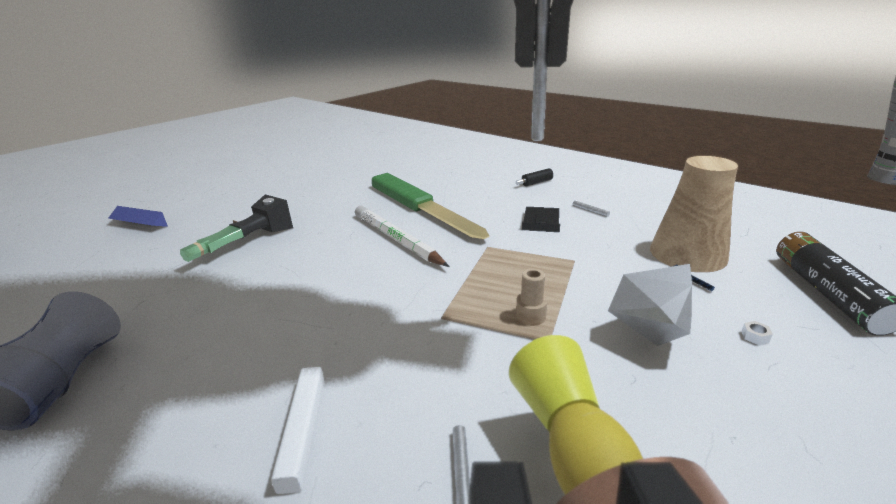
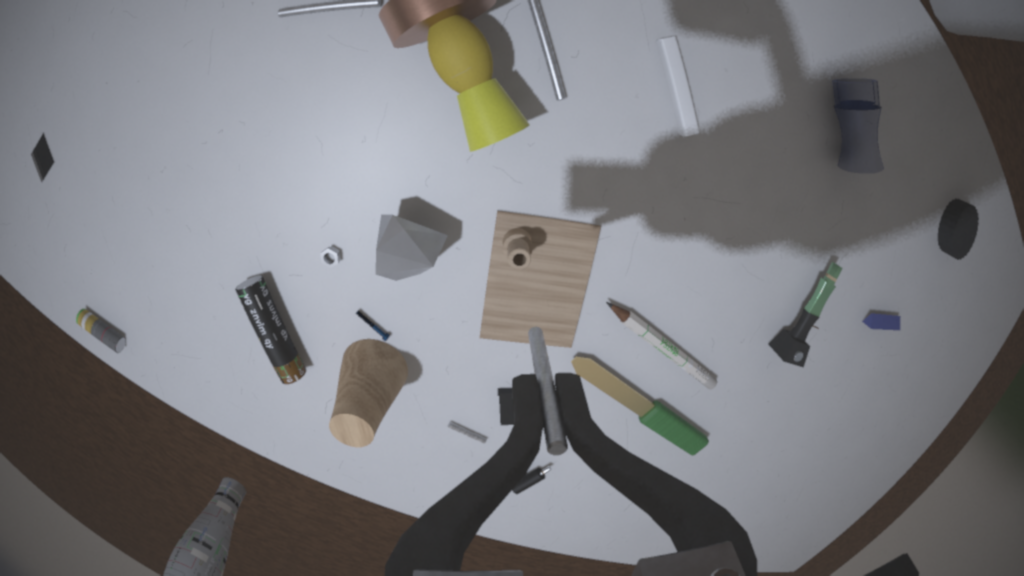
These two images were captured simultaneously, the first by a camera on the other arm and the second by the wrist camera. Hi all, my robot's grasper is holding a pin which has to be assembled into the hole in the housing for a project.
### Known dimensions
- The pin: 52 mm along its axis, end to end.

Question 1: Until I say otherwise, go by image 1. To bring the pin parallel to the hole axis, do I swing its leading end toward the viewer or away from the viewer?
Toward
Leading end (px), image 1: [537, 139]
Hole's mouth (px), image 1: [533, 273]
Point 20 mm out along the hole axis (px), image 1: [536, 234]
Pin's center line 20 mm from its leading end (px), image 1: [539, 85]
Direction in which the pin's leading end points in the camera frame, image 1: [0.06, 0.85, 0.52]
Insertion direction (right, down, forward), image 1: [0.04, 0.87, 0.50]
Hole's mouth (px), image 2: [519, 259]
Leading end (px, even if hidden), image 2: [535, 332]
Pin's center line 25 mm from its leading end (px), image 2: [544, 378]
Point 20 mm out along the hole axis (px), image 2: [522, 278]
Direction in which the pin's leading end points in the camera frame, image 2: [-0.05, -0.40, 0.91]
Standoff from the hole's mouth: 61.4 mm
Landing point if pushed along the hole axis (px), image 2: [523, 259]
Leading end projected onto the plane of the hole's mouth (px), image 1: [529, 273]
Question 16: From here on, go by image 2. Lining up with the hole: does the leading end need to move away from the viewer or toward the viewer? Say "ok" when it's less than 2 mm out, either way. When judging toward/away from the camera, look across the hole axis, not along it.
ok
